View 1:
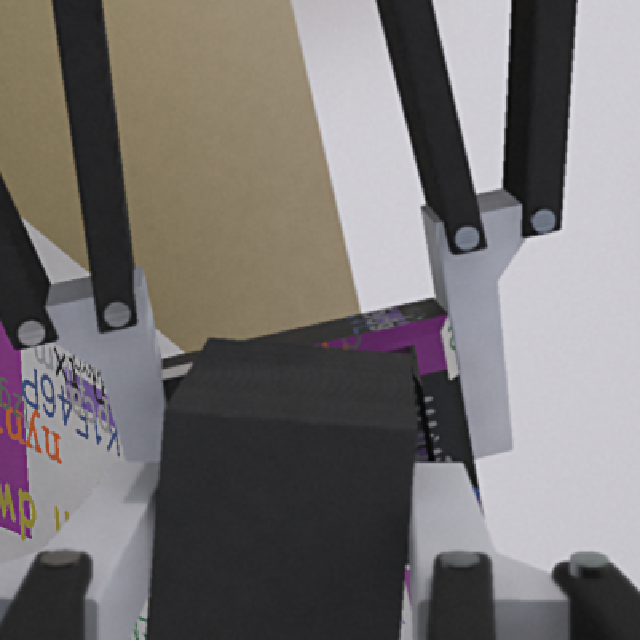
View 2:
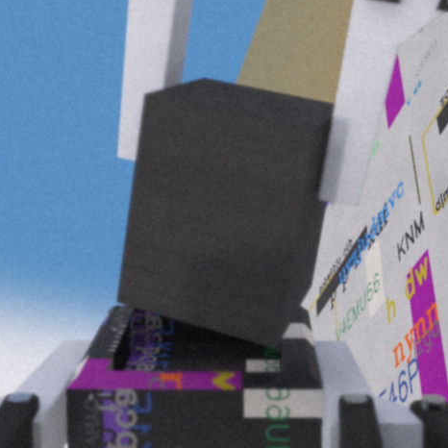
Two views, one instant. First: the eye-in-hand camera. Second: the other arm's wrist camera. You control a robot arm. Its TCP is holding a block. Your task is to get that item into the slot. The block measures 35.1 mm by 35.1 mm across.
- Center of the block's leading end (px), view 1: (301, 445)
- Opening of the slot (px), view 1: (332, 466)
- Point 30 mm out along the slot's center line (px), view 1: (356, 534)
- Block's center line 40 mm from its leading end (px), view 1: (283, 532)
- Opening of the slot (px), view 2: (200, 336)
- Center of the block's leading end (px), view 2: (221, 294)
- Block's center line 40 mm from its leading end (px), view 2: (248, 122)
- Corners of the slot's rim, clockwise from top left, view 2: (134, 307), (278, 308), (282, 371), (105, 371)
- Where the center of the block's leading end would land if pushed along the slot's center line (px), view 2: (221, 355)
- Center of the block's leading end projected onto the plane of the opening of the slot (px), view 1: (293, 418)

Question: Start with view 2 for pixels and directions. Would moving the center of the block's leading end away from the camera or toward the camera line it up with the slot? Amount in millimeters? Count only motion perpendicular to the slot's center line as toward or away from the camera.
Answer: Away, 11.2 mm

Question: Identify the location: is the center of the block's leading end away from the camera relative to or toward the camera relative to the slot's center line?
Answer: Toward

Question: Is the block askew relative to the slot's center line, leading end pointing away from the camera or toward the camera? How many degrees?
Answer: Away, 5 degrees

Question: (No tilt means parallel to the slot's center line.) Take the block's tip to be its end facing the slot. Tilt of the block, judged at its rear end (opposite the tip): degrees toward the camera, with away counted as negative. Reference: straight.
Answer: 5°

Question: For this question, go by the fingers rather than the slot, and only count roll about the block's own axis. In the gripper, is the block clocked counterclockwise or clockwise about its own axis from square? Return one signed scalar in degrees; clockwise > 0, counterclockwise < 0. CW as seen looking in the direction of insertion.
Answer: 4

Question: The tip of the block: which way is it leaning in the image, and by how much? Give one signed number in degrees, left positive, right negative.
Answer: 9°

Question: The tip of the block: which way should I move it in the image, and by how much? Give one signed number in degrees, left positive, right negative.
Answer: -9°

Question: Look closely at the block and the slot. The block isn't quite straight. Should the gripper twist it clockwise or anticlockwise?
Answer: anticlockwise

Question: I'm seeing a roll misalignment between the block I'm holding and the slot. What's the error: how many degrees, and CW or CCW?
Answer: 15° CW

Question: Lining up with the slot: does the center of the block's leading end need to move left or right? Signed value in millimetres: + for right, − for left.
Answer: -4.8

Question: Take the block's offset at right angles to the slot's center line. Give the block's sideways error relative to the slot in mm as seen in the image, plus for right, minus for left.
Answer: +4.8 mm

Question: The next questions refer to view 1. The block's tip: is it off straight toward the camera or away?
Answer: Away, by 6°.

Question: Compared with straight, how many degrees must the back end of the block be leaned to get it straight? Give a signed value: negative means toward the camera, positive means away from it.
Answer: +6°

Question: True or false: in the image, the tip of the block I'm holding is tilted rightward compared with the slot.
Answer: True

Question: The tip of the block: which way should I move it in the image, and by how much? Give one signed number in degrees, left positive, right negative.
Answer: 8°
